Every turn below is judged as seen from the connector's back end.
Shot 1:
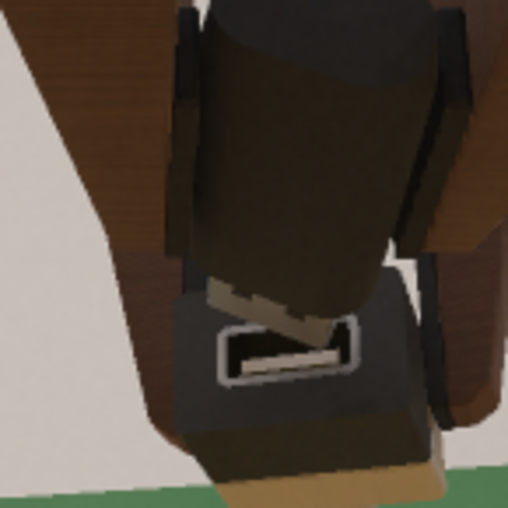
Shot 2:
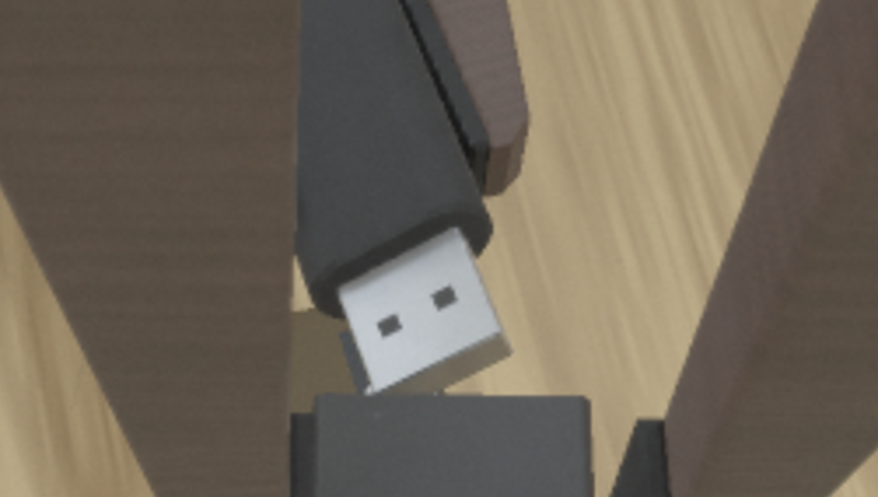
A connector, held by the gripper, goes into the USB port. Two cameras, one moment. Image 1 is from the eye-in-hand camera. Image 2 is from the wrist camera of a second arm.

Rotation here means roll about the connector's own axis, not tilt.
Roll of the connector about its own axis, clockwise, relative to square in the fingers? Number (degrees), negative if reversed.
24
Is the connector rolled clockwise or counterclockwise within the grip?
clockwise
